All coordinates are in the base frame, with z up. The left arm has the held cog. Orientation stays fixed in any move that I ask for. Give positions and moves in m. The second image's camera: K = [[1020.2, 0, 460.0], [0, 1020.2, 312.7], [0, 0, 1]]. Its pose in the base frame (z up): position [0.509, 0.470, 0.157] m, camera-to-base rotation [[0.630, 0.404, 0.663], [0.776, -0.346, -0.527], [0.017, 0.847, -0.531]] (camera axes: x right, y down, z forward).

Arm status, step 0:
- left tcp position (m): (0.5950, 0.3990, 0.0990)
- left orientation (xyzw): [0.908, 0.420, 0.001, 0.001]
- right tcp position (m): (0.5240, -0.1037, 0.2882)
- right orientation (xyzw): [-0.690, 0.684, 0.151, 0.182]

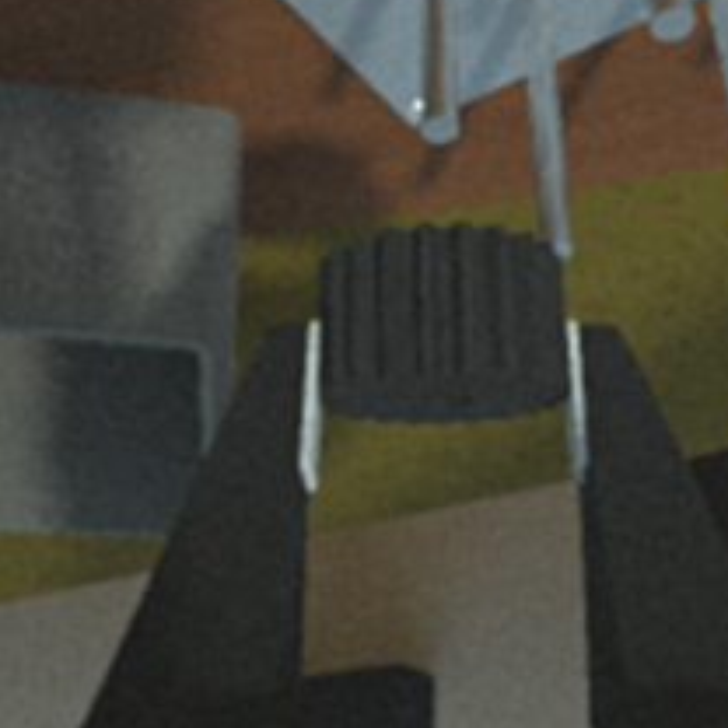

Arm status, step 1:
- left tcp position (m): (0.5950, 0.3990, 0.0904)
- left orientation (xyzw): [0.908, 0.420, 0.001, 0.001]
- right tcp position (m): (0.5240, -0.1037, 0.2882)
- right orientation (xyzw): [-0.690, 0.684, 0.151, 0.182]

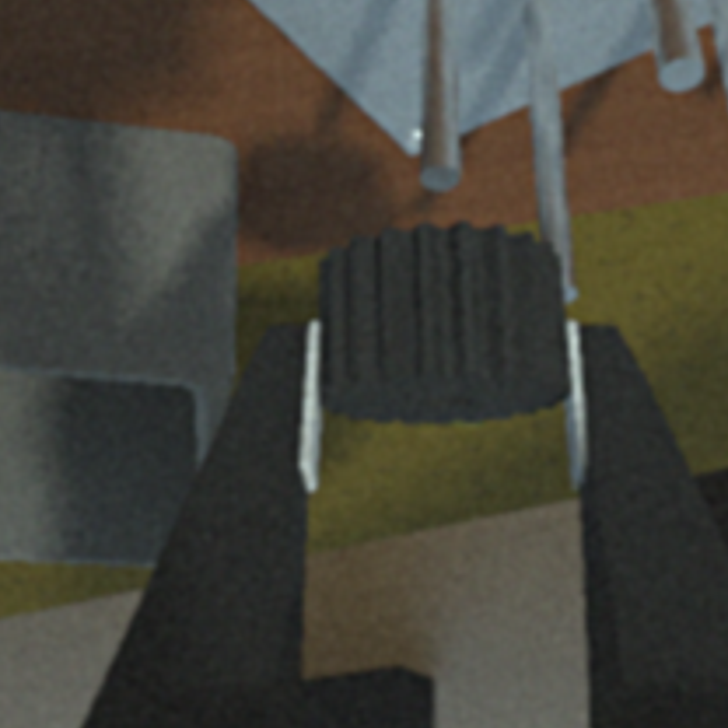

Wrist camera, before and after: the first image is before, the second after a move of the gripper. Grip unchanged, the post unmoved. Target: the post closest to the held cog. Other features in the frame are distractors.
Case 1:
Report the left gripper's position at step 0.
(0.5950, 0.3990, 0.0990)
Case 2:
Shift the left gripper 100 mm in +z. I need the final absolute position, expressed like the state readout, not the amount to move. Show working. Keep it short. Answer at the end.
Now at (0.5950, 0.3990, 0.0904)
Move by (0.0000, 0.0000, 0.1000)
x: 0.5950 + 0.0000 = 0.5950
y: 0.3990 + 0.0000 = 0.3990
z: 0.0904 + 0.1000 = 0.1904
So: (0.5950, 0.3990, 0.1904)
